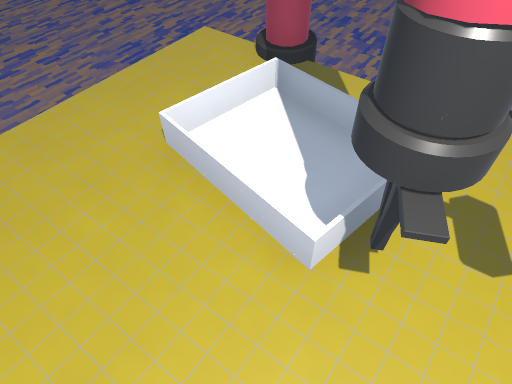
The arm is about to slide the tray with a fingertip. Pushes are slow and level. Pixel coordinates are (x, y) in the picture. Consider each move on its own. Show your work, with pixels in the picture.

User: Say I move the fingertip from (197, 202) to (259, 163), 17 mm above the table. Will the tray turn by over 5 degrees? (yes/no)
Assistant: Center of mass: (288, 147)
Looking along the push, its line passes 1 mm right of the center of mass.
That leaves almost no lever to turn it.
Answer: no

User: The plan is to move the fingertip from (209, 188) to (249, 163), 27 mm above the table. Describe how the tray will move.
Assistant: Center of mass: (288, 147)
Looking along the push, its line passes 2 mm right of the center of mass.
That leaves almost no lever to turn it.
Answer: It slides along with almost no turn.

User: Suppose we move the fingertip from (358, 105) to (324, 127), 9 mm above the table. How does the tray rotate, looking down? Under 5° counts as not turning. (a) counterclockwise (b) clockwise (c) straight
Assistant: Center of mass: (288, 147)
The line of the push goes through the center of mass.
That leaves almost no lever to turn it.
Answer: c

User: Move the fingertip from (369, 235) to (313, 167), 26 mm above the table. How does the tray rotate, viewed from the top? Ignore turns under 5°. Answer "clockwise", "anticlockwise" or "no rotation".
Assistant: Center of mass: (288, 147)
The line of the push goes through the center of mass.
That leaves almost no lever to turn it.
Answer: no rotation

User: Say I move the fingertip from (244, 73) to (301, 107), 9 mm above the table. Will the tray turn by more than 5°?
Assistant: Center of mass: (288, 147)
Looking along the push, its line passes 65 mm left of the center of mass.
Pushing on the left turns it clockwise.
Answer: Yes.

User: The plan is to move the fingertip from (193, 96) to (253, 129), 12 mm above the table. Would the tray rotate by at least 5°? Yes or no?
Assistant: Center of mass: (288, 147)
Looking along the push, its line passes 1 mm right of the center of mass.
That leaves almost no lever to turn it.
Answer: No
